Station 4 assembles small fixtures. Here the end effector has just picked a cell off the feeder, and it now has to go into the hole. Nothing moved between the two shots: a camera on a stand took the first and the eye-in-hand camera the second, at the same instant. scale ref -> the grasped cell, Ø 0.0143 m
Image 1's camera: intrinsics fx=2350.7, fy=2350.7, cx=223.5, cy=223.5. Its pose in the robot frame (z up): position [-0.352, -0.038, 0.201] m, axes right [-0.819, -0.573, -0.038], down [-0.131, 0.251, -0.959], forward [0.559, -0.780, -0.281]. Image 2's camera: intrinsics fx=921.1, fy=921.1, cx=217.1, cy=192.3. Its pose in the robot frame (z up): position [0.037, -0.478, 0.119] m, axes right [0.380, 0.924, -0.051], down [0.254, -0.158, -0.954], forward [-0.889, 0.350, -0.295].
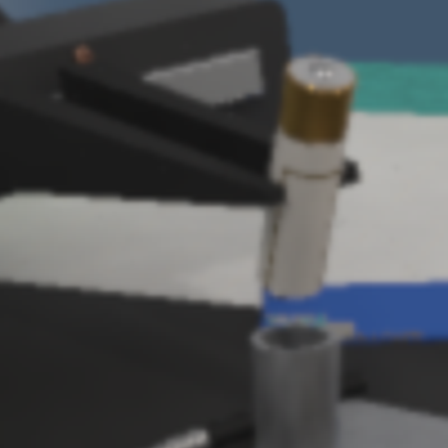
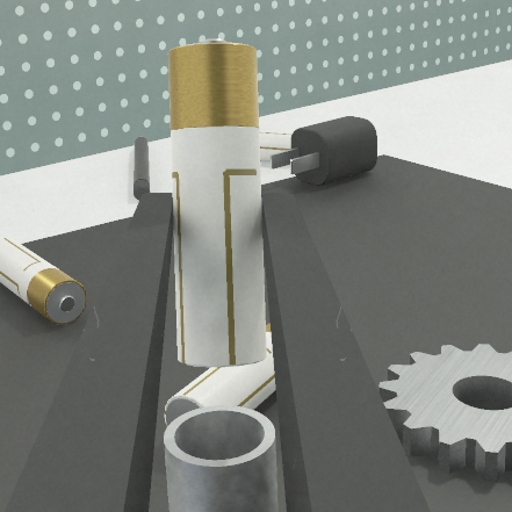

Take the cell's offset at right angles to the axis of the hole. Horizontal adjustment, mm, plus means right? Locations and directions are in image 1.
0.6 mm

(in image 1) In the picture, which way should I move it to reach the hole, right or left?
right

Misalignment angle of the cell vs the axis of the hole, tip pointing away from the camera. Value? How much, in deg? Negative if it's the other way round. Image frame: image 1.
15

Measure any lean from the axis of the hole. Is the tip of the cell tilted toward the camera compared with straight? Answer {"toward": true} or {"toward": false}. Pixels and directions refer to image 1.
{"toward": false}

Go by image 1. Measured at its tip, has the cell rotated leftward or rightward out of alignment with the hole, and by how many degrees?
Leftward, 9°

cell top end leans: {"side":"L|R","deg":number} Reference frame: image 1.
{"side":"R","deg":9}

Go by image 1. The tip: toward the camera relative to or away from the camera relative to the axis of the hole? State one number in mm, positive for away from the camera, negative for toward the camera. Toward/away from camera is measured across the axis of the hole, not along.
-1.1

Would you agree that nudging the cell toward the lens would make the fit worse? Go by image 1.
Yes
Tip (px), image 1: [289, 280]
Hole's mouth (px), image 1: [294, 337]
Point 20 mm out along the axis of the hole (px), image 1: [291, 247]
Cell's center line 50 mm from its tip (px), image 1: [321, 72]
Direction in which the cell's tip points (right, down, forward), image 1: [-0.11, 0.84, 0.52]
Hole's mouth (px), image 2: [219, 434]
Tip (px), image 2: [222, 360]
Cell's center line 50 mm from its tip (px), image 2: [212, 49]
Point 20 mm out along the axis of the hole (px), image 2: [213, 322]
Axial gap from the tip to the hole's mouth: 13.1 mm
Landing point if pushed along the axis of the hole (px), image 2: [226, 431]
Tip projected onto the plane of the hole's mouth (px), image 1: [291, 338]
